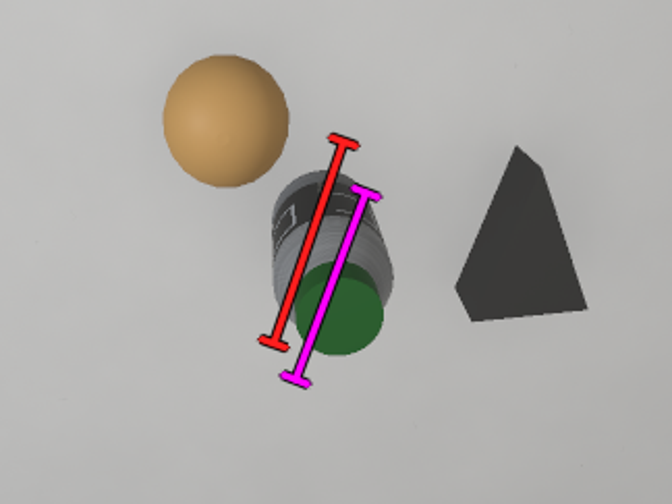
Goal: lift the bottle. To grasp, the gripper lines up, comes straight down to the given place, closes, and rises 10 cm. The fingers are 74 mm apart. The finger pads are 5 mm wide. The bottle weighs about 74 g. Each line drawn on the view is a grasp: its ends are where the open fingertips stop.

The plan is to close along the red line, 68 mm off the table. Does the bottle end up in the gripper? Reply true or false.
false
